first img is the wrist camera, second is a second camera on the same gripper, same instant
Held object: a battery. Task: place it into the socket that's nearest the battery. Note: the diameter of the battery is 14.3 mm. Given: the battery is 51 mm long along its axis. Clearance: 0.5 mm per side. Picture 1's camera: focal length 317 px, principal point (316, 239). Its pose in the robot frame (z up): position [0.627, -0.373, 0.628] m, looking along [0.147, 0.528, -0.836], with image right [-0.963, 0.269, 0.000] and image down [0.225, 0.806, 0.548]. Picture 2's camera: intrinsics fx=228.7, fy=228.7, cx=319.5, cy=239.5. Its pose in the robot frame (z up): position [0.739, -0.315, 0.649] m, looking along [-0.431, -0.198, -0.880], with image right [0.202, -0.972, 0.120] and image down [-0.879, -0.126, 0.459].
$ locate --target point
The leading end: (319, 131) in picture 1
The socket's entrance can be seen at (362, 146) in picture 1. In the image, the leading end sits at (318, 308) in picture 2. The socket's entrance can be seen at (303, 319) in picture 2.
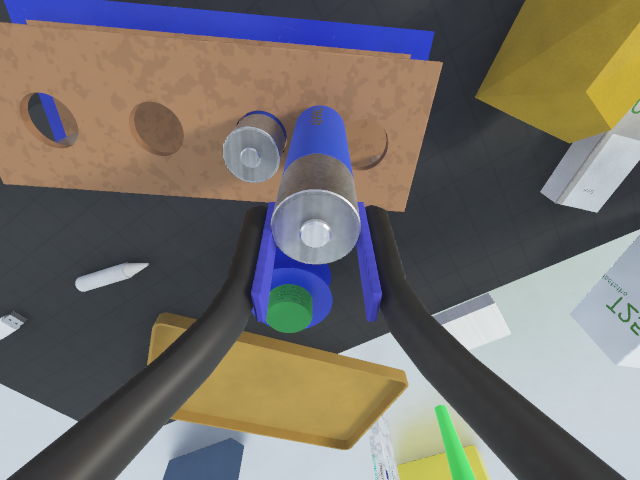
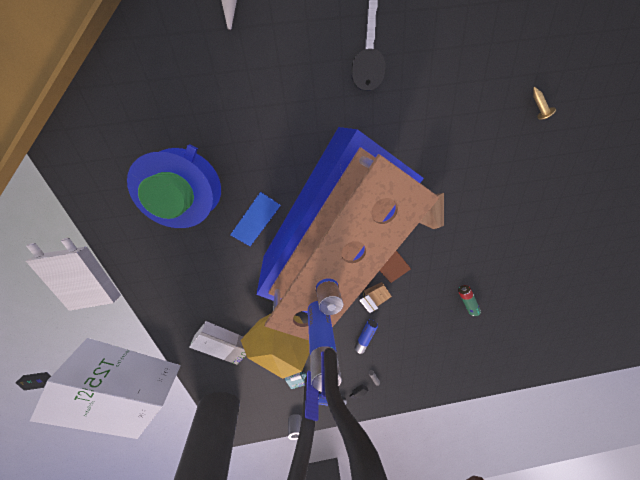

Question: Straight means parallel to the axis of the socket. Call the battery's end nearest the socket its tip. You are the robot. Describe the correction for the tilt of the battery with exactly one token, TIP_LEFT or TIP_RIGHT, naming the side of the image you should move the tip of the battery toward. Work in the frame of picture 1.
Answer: TIP_LEFT
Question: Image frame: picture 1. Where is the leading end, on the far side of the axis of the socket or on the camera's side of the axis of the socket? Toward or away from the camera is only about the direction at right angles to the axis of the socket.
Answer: camera's side
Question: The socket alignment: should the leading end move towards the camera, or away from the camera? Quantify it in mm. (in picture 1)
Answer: 7.7 mm away
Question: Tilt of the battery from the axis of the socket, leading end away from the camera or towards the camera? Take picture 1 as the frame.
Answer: towards
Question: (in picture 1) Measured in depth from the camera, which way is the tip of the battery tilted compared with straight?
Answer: Toward the camera
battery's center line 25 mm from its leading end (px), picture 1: (318, 167)
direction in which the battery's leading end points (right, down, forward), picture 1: [0.02, -0.59, 0.81]
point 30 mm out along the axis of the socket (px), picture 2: (307, 359)
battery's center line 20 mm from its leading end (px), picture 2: (320, 332)
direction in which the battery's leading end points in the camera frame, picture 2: [-0.09, -0.42, 0.90]
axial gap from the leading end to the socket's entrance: 1.0 mm
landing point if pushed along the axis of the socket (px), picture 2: (318, 307)
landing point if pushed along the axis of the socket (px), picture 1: (319, 130)
